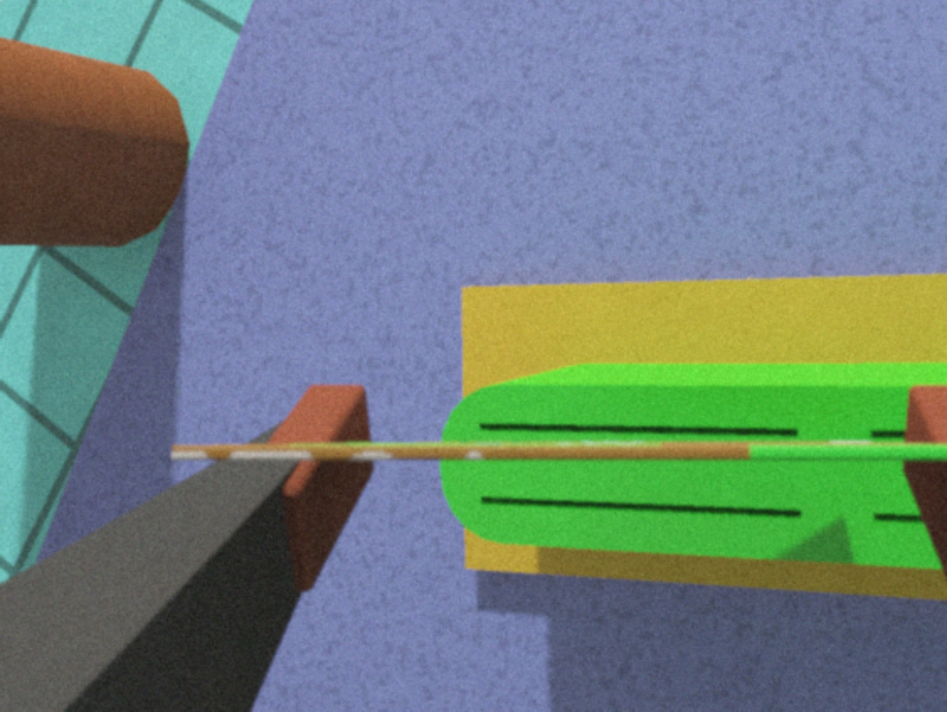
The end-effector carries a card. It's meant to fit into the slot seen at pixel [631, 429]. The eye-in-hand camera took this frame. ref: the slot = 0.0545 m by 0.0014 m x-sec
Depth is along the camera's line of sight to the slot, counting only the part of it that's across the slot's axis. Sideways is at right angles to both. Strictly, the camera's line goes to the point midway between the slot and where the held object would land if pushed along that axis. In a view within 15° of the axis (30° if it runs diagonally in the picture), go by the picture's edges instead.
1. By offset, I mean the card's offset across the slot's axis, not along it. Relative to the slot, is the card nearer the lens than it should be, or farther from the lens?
Nearer
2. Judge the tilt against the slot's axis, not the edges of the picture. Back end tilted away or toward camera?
toward
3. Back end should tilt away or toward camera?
away
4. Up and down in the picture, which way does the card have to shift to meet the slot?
Up
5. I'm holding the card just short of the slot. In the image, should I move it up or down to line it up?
up
